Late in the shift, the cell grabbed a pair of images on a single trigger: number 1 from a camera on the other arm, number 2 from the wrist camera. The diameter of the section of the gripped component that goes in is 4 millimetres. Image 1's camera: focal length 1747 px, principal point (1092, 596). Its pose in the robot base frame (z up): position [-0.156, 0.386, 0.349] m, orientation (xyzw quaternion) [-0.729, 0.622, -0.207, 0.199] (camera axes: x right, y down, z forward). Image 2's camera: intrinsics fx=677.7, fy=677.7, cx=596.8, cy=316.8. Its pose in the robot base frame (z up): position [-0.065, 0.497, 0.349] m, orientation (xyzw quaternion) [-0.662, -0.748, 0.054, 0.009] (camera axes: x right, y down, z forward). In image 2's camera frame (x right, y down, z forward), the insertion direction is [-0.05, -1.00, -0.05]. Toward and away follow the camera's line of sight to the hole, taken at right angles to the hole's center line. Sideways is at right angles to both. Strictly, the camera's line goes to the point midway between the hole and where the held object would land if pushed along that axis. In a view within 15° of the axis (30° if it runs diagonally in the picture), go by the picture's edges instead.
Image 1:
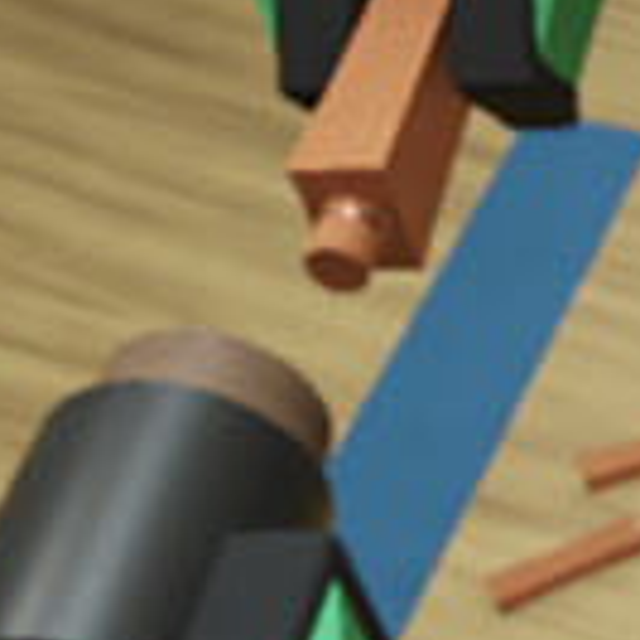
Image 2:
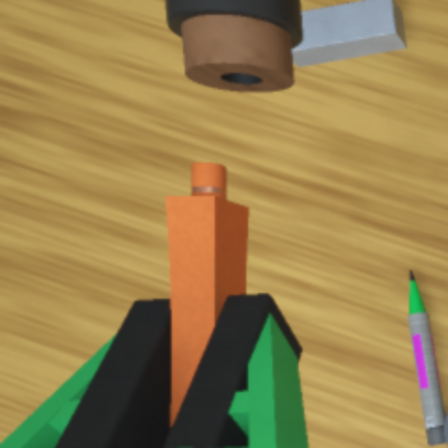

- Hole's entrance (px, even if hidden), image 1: (220, 411)
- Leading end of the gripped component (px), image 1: (336, 271)
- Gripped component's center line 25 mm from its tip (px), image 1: (431, 32)
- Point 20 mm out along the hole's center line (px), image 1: (309, 204)
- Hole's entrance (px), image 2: (241, 78)
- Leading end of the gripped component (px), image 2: (209, 165)
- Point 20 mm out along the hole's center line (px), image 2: (253, 233)
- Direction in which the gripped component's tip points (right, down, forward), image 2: [-0.01, -1.00, 0.01]
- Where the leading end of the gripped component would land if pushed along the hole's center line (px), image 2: (202, 77)
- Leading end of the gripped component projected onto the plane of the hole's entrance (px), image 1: (288, 392)

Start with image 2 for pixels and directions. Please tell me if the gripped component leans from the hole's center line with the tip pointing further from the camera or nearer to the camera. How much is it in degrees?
Further, 2°

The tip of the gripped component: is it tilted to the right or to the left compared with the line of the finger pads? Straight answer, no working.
Right

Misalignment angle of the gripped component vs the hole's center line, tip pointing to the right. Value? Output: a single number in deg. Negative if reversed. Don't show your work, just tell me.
4

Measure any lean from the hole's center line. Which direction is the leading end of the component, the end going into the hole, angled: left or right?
right

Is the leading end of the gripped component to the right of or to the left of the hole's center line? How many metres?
Left, 0.004 m

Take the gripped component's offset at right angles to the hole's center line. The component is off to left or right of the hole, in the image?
Left
